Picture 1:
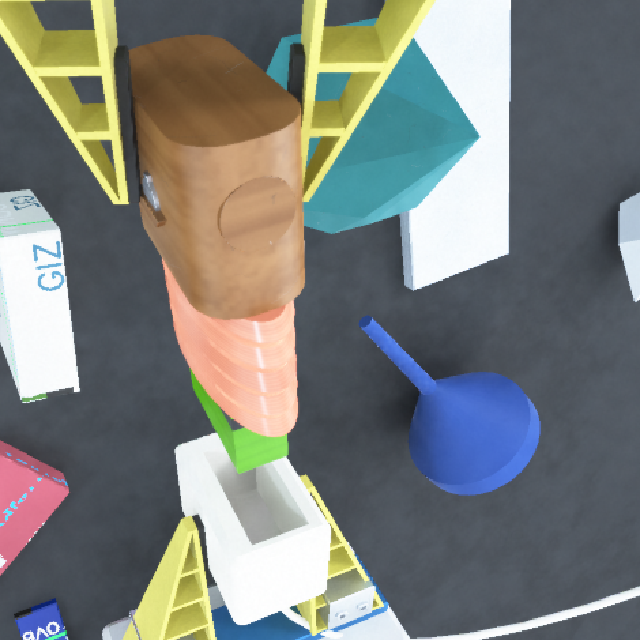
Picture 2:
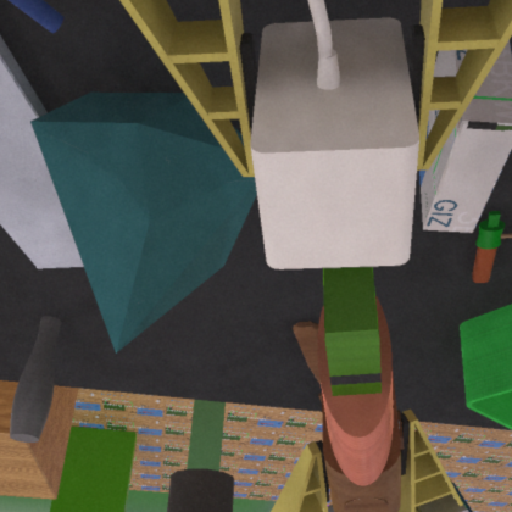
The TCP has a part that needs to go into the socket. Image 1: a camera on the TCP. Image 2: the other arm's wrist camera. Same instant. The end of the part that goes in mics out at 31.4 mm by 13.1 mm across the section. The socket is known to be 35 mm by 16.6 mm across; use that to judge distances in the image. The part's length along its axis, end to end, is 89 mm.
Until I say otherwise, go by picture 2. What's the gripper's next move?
Swing the part's rear end 3° left, pivoting on its tip. Shift the part 3 mm left. Then push it straight in.
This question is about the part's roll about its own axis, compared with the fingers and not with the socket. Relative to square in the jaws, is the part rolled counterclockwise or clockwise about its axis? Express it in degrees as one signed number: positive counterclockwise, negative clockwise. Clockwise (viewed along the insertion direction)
21
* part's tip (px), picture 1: (238, 423)
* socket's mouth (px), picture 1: (253, 486)
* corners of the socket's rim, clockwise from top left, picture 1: (203, 452), (255, 434), (309, 523), (251, 545)
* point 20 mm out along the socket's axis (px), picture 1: (252, 437)
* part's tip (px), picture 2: (348, 286)
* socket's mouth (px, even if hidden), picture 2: (332, 206)
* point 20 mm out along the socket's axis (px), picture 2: (334, 270)
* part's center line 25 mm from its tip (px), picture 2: (354, 347)
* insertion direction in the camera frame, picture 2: [-0.06, -0.64, -0.76]
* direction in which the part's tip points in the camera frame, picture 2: [-0.11, -0.65, -0.76]
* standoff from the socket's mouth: 26 mm
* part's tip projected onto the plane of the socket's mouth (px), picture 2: (347, 204)
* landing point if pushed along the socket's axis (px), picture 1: (241, 488)
